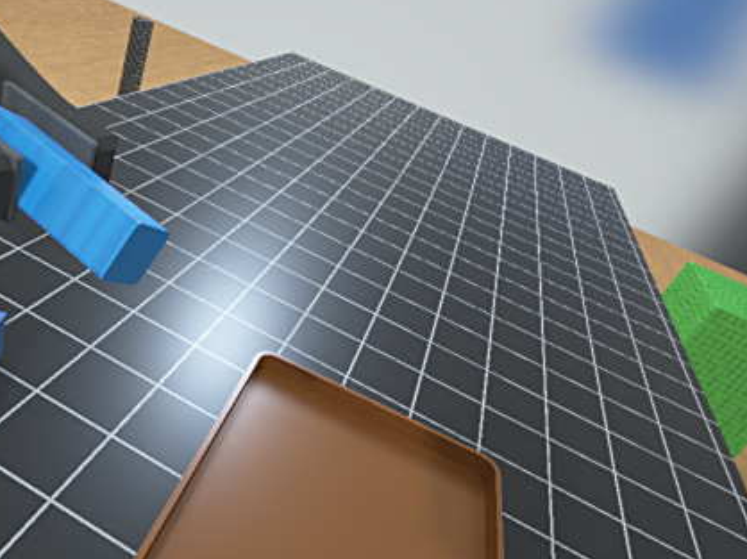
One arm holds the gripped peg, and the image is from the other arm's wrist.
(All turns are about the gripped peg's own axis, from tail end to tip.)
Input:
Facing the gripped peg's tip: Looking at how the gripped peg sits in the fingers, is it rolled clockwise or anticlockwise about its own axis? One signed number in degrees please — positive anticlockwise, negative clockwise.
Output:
-28

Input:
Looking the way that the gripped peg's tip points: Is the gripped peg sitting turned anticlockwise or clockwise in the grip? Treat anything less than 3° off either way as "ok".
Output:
Anticlockwise

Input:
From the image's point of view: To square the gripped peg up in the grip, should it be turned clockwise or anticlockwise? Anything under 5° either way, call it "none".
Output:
Anticlockwise
